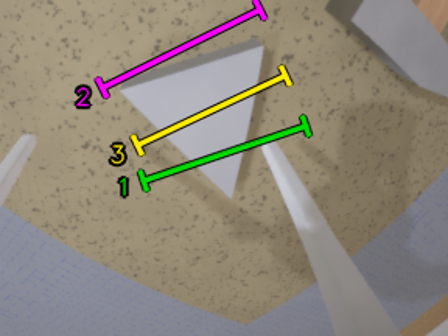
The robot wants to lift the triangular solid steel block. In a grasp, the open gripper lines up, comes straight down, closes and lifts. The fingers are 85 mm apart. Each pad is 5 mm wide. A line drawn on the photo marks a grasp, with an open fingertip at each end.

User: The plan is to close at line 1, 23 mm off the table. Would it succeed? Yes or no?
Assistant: No
